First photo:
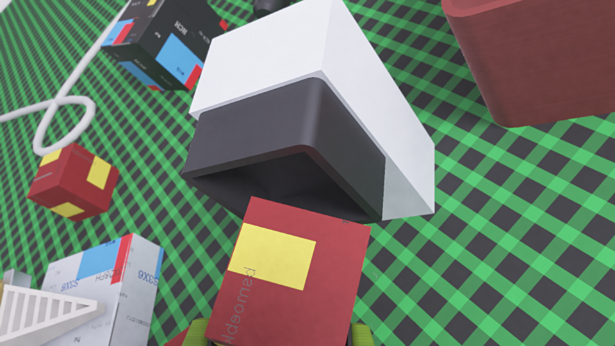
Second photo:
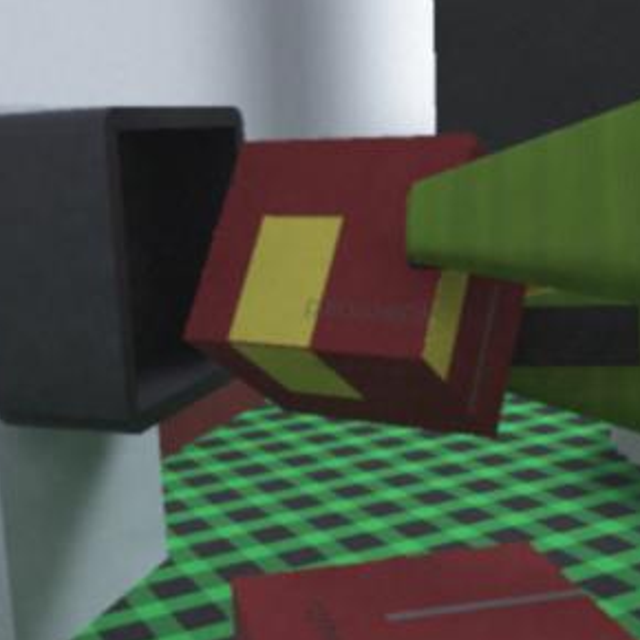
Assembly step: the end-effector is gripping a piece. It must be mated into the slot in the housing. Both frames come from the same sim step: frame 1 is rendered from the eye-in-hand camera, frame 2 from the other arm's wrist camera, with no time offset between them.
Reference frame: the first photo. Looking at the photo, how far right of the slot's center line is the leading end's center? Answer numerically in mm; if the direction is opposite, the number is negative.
8
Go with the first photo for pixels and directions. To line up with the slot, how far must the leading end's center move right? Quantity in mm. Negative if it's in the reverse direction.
-8
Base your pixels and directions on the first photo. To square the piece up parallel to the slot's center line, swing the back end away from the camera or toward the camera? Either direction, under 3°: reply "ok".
toward
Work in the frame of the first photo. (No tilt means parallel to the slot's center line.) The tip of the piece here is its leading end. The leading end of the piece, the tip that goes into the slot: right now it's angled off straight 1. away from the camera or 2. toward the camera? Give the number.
2
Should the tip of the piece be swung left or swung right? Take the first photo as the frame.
It should be swung left.
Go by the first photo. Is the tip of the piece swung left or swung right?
It's swung right.
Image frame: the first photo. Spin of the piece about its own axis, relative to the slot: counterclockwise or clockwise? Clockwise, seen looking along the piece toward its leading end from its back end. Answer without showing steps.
clockwise
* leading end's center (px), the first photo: [309, 230]
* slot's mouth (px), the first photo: [284, 198]
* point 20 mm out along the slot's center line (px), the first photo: [270, 274]
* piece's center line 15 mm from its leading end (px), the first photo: [293, 290]
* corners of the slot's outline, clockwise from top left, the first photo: [191, 177], [304, 151], [372, 218], [269, 232]
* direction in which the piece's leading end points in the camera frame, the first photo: [0.26, -0.87, 0.41]
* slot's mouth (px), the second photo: [191, 256]
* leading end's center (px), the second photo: [265, 283]
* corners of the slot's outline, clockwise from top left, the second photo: [116, 129], [236, 125], [249, 353], [138, 413]
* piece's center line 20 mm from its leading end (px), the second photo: [401, 290]
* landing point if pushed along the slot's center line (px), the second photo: [213, 283]
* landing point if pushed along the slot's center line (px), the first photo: [313, 203]
